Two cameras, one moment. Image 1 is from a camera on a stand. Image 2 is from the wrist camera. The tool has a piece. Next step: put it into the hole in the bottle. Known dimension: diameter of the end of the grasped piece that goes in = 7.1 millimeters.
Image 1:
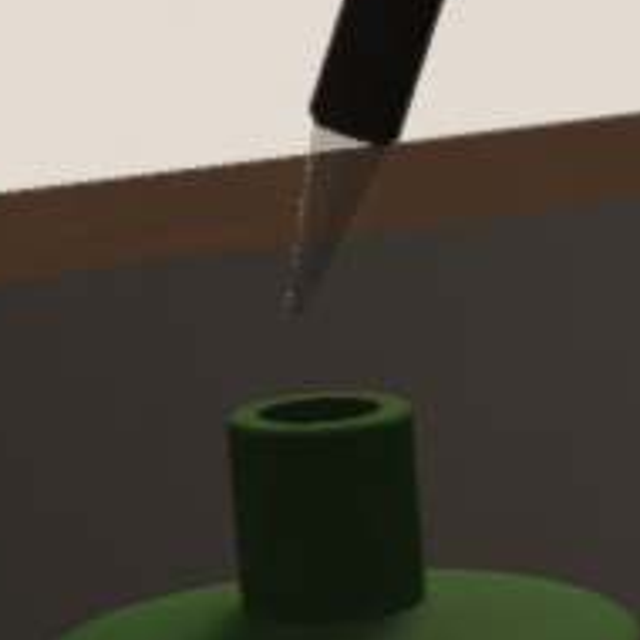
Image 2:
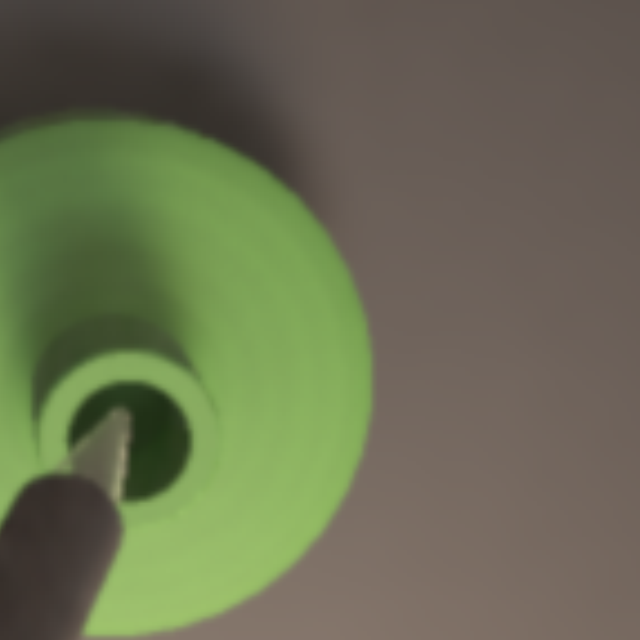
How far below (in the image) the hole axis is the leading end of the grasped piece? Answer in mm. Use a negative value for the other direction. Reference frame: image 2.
-5.0
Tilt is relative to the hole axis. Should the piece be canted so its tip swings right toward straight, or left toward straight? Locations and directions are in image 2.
Left
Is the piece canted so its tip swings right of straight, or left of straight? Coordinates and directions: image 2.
Right
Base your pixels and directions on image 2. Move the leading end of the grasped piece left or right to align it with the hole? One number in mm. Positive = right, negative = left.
2.0
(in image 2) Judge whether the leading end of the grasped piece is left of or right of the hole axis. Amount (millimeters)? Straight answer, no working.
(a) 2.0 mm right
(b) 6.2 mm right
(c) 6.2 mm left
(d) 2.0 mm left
d
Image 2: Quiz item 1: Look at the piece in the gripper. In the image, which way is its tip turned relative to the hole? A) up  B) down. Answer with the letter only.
A
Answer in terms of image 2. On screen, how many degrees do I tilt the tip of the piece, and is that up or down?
15°, down
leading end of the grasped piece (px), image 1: (294, 311)
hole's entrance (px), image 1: (319, 410)
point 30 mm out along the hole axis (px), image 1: (294, 90)
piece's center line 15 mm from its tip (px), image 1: (343, 155)
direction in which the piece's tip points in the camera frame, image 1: [-0.30, 0.95, 0.11]
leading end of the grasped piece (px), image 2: (120, 415)
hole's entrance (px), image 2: (129, 442)
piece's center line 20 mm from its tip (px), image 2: (60, 536)
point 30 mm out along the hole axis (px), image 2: (162, 548)
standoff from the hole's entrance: 10.4 mm
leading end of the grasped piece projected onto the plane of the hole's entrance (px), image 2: (111, 387)
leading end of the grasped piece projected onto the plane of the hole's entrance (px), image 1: (302, 422)
